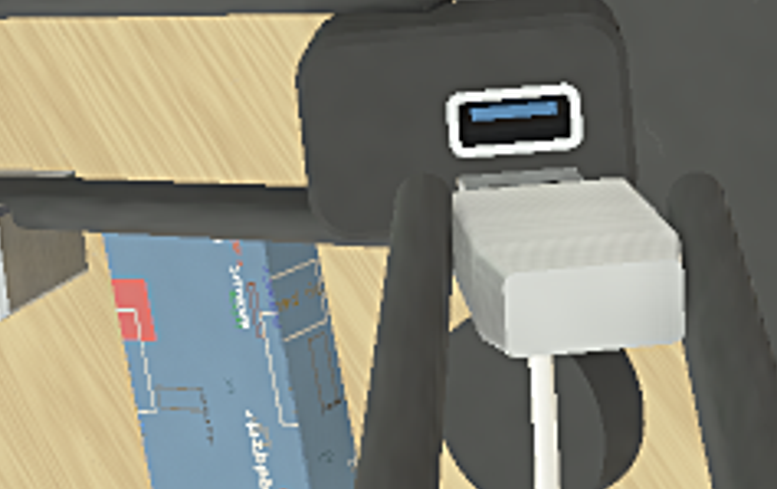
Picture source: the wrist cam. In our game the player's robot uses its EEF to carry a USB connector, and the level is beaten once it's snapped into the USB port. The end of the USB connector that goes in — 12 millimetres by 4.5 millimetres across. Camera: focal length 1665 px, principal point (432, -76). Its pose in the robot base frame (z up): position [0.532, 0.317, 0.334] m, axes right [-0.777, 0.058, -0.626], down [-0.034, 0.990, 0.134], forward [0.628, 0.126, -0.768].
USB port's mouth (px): (514, 120)
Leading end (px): (517, 193)
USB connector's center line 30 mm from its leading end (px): (580, 287)
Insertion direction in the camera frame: [0.04, -0.13, 0.99]
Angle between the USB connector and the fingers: 13.5°
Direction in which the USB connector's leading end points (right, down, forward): [-0.12, -0.10, 0.99]
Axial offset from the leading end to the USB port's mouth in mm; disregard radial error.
Unclear when looking along the axis: probably 18 to 37 mm. A look from the side would help.
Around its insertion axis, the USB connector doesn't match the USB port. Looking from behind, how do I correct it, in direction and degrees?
Counter-clockwise by 2.9°
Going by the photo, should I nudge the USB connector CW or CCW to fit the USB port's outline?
Nudge it 2.9° CCW.
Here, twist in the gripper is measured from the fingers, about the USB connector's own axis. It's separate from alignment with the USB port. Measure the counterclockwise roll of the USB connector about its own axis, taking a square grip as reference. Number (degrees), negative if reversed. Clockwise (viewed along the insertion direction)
2.0
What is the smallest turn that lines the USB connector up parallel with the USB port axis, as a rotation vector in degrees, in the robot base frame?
[-1, 10, -1]
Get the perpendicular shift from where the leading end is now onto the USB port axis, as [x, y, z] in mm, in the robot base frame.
[0.1, -2.3, 0.0]
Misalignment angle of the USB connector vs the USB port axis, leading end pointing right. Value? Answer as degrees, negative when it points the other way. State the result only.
-9.7
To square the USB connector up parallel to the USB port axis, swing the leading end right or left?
Right
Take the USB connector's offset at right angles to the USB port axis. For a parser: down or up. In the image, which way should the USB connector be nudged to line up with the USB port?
up
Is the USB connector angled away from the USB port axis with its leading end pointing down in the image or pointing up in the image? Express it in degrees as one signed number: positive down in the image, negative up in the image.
1.6
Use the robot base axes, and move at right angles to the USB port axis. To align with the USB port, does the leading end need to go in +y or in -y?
-y
